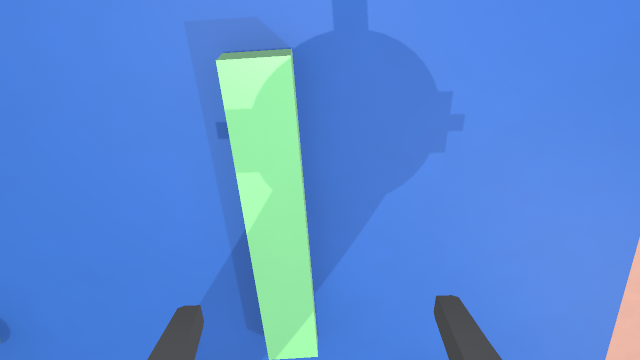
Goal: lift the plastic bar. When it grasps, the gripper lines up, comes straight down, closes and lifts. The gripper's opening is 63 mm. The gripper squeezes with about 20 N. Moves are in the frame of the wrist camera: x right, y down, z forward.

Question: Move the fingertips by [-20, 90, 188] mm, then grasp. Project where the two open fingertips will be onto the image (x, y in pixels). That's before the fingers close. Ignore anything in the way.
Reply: [249, 350] and [334, 346]

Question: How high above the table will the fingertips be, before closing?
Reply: 10 mm

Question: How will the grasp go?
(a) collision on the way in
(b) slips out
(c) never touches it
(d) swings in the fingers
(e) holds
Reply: e
